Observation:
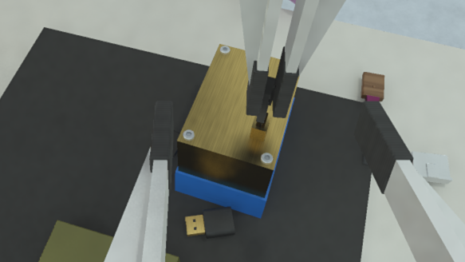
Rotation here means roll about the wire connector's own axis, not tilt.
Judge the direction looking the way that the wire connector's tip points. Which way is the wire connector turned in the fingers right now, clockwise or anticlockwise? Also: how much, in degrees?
13.2° clockwise
